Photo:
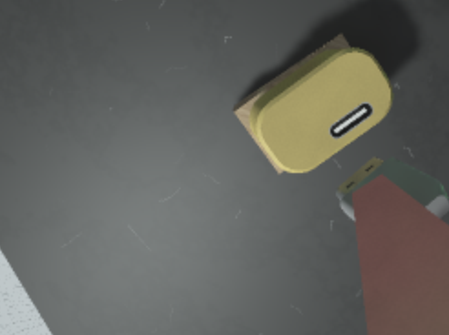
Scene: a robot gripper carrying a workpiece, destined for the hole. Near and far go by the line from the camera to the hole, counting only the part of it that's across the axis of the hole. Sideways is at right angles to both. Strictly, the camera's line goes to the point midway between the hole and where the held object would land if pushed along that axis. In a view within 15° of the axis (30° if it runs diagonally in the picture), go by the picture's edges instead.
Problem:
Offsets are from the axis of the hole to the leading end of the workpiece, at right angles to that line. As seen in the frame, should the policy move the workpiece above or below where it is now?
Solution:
Above
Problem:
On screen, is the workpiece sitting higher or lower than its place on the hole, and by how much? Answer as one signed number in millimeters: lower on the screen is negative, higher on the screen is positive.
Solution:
-17.0 mm
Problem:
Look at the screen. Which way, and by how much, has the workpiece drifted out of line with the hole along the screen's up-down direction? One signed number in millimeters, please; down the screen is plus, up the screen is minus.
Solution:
+17.0 mm
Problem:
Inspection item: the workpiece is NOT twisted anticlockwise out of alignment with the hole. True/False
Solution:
False
